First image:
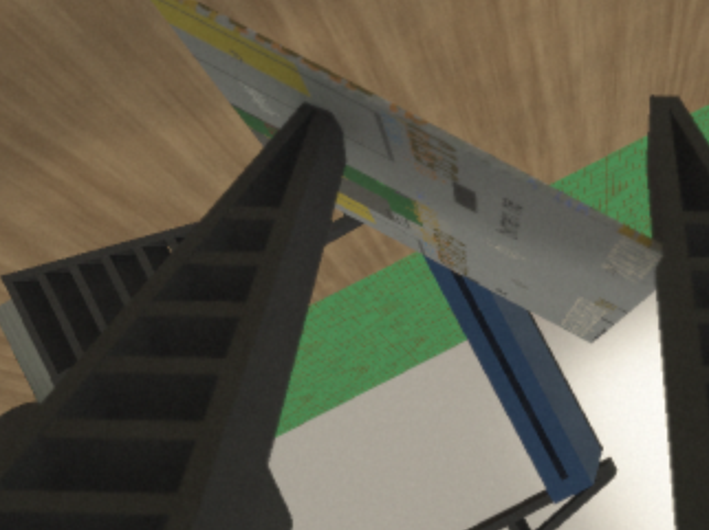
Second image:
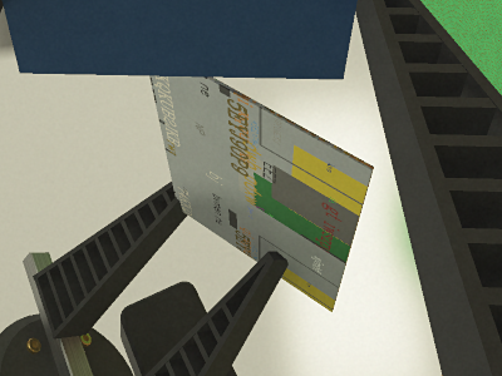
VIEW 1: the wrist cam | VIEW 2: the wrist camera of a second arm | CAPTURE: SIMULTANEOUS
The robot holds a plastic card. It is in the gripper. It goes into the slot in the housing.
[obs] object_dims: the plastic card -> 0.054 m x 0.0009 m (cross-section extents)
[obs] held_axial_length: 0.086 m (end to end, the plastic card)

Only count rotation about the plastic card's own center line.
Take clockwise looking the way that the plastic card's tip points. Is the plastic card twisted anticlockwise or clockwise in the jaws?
clockwise
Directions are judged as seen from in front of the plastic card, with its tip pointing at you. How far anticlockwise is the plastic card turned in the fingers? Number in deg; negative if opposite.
27
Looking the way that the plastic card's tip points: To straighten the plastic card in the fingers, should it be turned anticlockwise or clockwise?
anticlockwise
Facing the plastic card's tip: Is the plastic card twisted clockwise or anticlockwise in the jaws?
anticlockwise
